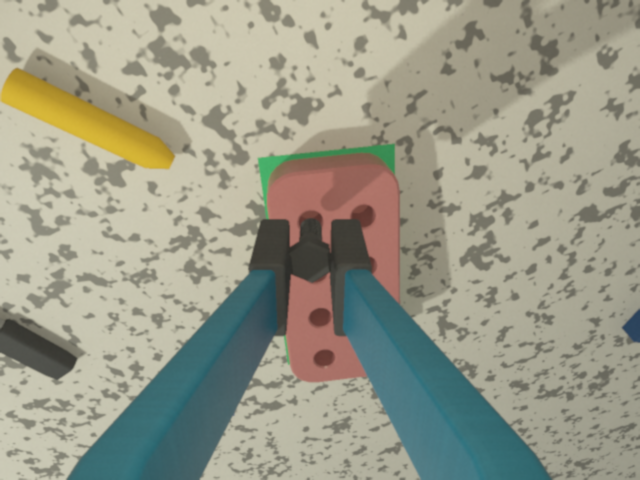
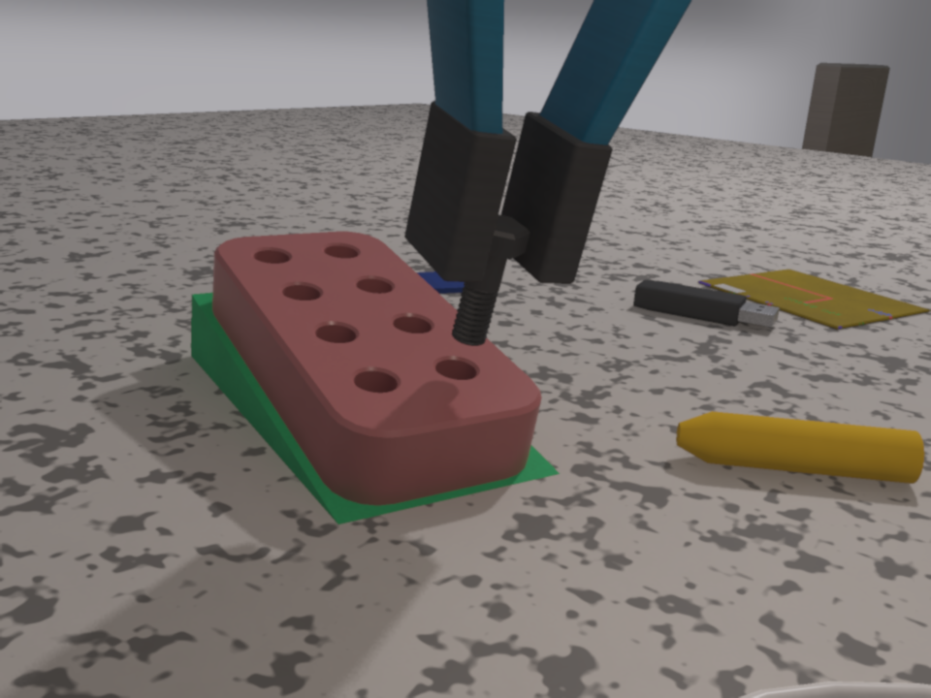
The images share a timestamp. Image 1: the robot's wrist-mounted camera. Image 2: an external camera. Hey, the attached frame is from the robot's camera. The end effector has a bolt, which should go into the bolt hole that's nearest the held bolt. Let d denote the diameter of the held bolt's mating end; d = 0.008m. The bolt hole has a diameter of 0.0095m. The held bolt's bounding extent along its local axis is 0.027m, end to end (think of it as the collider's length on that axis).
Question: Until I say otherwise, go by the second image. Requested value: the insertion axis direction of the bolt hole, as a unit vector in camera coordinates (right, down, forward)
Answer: [-0.15, 0.87, 0.47]

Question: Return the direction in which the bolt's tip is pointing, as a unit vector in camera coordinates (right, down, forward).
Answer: [-0.22, 0.87, 0.44]

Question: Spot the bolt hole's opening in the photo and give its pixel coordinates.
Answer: [456, 367]

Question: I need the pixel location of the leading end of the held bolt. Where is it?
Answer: [468, 338]

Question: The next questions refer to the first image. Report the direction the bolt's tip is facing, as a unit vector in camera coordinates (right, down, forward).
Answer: [-0.01, -0.43, 0.90]

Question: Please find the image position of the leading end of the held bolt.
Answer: [310, 227]

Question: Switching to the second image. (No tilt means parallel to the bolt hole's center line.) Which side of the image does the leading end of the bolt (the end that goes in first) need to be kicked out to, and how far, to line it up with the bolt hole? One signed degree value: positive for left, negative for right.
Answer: -4°

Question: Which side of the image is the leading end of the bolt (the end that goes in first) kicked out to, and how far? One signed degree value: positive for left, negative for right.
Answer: 4°

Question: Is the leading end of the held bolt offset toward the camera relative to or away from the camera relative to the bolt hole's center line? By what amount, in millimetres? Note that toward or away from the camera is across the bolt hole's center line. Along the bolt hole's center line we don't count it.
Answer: toward, 1.1 mm

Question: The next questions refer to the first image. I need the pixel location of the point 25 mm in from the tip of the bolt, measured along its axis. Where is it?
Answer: [310, 260]

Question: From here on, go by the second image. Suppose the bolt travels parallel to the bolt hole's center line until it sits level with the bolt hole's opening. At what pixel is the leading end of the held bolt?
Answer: [462, 371]

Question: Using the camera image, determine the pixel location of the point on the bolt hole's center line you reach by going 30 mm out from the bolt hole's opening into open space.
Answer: [477, 244]

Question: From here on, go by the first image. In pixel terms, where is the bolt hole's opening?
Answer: [311, 222]

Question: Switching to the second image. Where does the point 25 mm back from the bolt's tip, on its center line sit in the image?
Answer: [495, 232]

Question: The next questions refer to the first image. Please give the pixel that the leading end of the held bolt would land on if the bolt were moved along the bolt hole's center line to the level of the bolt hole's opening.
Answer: [309, 218]

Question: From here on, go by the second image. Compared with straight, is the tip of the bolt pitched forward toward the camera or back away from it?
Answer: The tip is pitched forward toward the camera.

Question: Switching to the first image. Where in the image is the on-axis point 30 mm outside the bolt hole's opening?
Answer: [317, 260]

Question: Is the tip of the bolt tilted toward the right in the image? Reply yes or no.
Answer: yes
